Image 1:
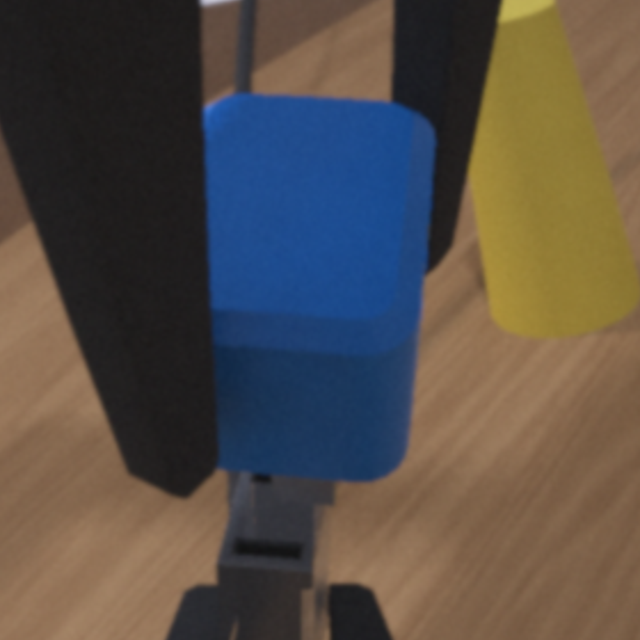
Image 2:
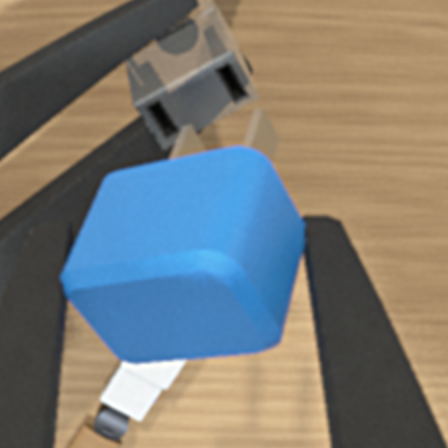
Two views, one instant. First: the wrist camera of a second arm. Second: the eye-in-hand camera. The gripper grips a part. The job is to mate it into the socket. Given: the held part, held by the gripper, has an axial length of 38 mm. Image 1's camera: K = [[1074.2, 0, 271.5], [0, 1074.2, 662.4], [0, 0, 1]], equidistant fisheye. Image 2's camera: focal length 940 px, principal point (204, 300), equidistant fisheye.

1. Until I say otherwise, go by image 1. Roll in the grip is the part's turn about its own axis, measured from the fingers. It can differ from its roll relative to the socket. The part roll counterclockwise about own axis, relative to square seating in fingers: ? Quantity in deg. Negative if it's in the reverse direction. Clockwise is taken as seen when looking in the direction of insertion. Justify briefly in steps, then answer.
Across its leading end, its midline runs from (284, 443) to (343, 449)
Square in the fingers, that would run from (289, 432) to (338, 460)
So it's rolled about 27° counterclockwise
Answer: +27

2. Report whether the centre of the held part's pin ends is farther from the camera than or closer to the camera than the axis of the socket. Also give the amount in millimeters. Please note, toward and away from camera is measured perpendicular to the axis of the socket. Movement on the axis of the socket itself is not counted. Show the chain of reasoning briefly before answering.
Image 1: leading end at (313, 446), socket at (276, 511)
Image 2: leading end at (231, 130), socket at (197, 102)
Let g be the gap along the axis, d the offset away from image 1's camera, and s the offset to the right in image 1
s ≈ 4.0 mm
In image 1 it looks 6.9 mm out along the axis: 0.79 g + 0.61 d - 0.01 s = 6.9
In image 2 it looks 3.8 mm across the axis (right is positive): 0.94 d + 0.35 s = 3.8
Solving: g = 6.8 mm, d = 2.6 mm
Answer: farther, 2.6 mm

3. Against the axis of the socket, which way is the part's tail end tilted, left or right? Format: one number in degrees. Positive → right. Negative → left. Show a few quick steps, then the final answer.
Leading end at (313, 446)
30 mm back along its center line: (300, 263)
If it were straight, that would be at (316, 179)
The difference has a component of 17.5 px left
At about 11.6 px/mm, that's 17.5 / 11.6 = 1.5 mm
Its tail end leans asin(1.5 / 30) = 3° that way, so its leading end points right
Answer: -3

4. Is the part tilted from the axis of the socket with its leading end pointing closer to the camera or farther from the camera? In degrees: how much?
farther, 25 degrees
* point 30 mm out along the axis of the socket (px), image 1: (273, 256)
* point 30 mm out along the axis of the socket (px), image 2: (228, 206)
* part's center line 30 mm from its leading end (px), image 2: (181, 274)
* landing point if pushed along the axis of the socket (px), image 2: (224, 110)
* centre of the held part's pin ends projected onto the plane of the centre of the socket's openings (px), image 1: (313, 497)
